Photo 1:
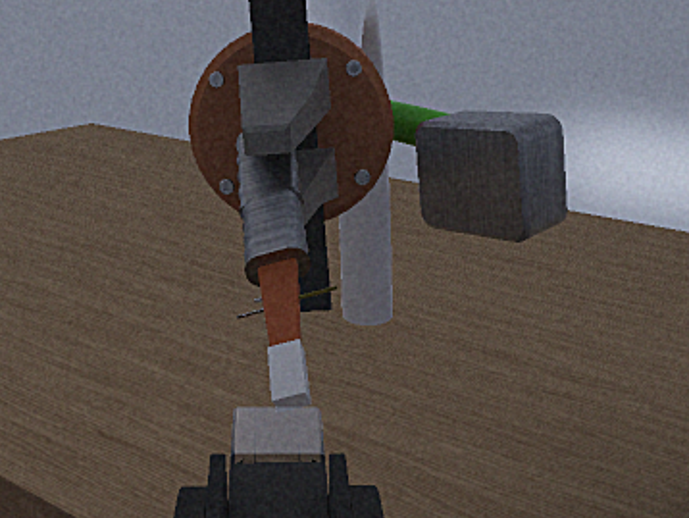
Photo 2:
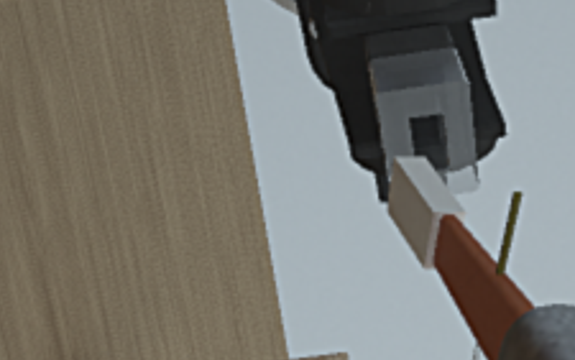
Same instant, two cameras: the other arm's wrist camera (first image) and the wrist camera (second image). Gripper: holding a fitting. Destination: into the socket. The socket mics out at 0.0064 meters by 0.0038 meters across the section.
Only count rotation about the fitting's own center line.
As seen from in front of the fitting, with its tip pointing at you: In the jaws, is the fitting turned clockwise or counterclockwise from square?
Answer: counterclockwise
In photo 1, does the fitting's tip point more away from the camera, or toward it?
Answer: toward
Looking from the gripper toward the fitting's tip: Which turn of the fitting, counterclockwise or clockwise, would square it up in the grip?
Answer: counterclockwise
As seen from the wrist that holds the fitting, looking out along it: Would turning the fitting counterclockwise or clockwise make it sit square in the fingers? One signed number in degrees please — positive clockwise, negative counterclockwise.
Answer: -12.8
